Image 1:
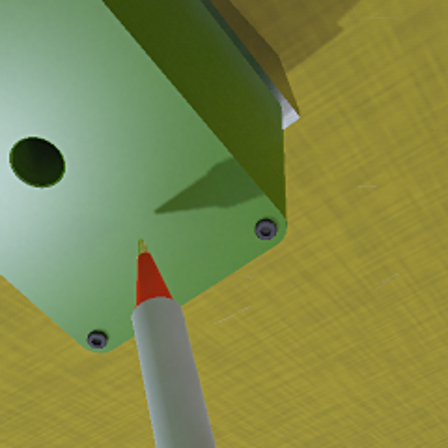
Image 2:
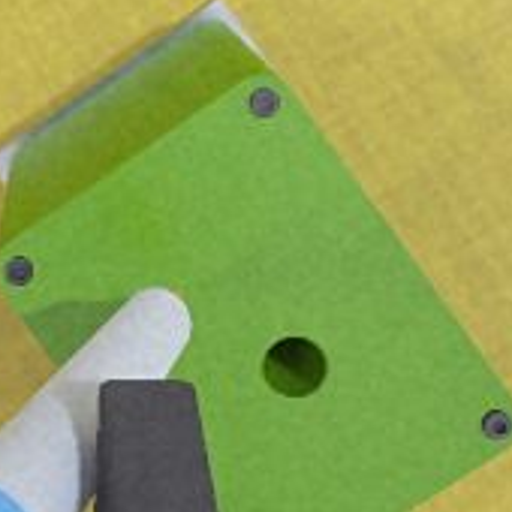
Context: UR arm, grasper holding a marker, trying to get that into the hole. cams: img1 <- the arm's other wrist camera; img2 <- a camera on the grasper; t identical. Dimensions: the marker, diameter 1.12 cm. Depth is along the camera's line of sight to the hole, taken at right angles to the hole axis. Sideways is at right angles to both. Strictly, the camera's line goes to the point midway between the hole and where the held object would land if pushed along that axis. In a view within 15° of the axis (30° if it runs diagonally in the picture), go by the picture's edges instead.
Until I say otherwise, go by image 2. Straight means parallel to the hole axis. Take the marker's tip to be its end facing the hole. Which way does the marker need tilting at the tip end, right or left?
Left
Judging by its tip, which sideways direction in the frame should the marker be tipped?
Left
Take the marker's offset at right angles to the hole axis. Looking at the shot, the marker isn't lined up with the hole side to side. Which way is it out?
Left
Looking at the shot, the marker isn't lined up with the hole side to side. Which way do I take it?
Right
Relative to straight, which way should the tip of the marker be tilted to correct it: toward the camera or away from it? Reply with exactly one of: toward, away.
toward
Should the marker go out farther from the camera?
Yes
